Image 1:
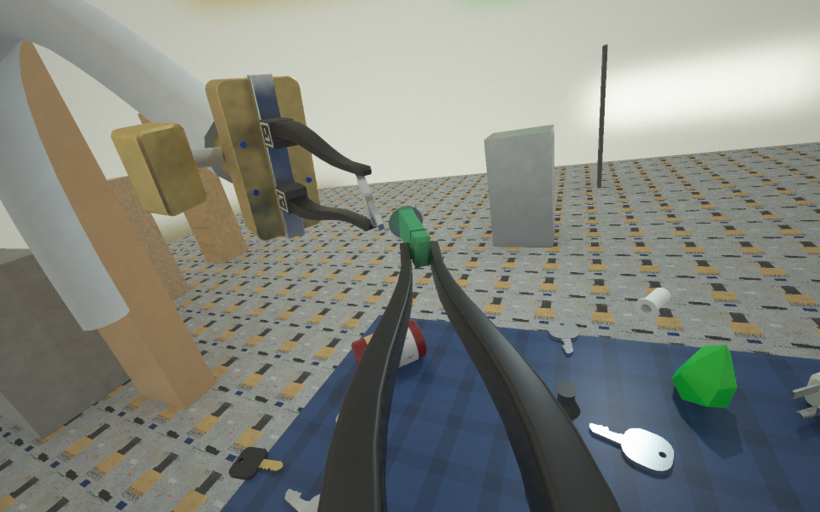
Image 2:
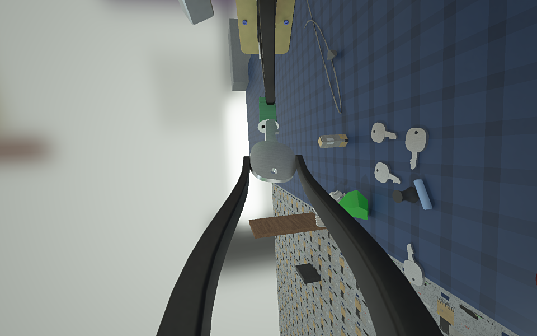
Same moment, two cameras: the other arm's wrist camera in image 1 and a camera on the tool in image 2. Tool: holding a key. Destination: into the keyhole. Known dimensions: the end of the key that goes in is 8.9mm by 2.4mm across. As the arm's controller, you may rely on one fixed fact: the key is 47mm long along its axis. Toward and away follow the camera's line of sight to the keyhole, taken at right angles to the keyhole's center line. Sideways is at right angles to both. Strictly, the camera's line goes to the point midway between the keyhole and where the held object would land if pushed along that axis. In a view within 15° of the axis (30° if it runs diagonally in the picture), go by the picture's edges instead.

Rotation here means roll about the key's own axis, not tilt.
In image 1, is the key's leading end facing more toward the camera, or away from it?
toward
